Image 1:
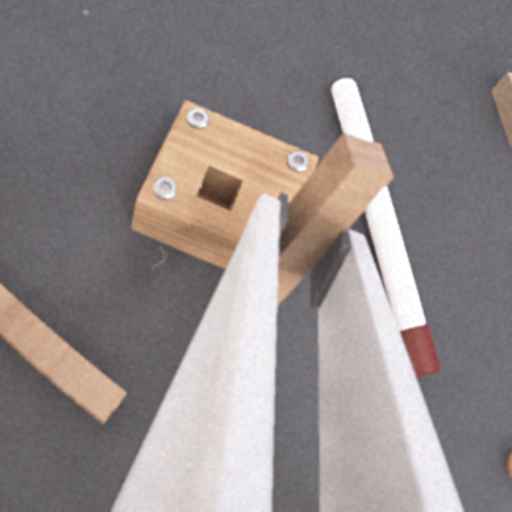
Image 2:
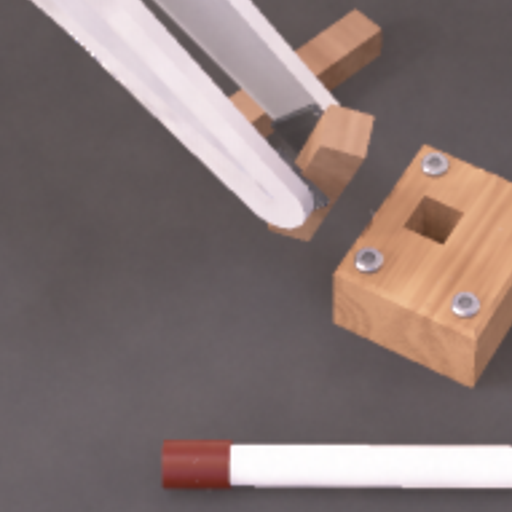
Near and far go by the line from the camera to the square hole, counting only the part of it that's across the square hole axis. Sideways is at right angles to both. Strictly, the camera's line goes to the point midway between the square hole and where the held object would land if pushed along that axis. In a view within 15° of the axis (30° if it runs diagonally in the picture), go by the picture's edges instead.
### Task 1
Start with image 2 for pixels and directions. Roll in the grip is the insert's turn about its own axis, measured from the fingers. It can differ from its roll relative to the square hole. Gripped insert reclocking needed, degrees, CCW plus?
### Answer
-21°

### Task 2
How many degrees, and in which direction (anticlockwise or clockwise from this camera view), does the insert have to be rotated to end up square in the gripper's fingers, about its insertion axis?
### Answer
21°, clockwise

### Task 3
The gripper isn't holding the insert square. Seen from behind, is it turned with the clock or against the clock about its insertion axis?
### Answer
It's turned against the clock.

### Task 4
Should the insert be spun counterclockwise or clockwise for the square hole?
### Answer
Clockwise

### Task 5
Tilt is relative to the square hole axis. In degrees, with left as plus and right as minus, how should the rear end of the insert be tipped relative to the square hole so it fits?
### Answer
+14°

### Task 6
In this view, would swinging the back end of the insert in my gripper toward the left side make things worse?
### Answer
No

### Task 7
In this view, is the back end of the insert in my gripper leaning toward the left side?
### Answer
No

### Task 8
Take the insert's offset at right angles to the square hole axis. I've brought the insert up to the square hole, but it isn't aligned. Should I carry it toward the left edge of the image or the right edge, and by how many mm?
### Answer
The right edge, 30.5 mm

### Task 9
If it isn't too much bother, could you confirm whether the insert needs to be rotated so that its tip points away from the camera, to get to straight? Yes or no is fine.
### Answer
No

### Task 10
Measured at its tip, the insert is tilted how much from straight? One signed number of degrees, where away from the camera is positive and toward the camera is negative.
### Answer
+17°

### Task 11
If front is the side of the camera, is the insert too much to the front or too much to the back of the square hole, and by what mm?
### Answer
Too much to the front, 1.2 mm.

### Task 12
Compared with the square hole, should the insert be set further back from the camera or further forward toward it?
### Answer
Further back
